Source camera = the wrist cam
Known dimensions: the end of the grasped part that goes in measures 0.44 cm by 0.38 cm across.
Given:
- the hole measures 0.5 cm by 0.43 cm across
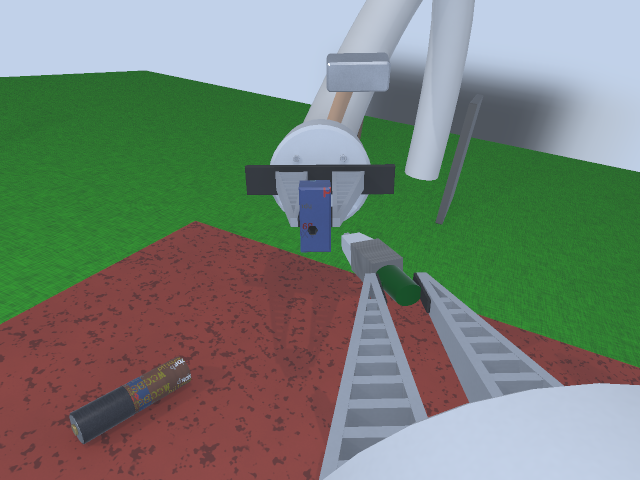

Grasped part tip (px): [346, 236]
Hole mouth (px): [312, 230]
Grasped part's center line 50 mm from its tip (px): [394, 281]
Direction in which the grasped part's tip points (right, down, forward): [-0.30, -0.34, 0.89]
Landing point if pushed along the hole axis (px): [344, 228]
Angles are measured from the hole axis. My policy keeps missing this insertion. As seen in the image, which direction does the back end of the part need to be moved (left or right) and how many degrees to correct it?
Left, 16 degrees
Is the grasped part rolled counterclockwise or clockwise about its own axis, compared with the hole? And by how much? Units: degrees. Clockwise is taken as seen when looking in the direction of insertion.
Unclear from this view: somewhere between 3° clockwise and 26° counterclockwise. I'd look again from closer, or from another side.
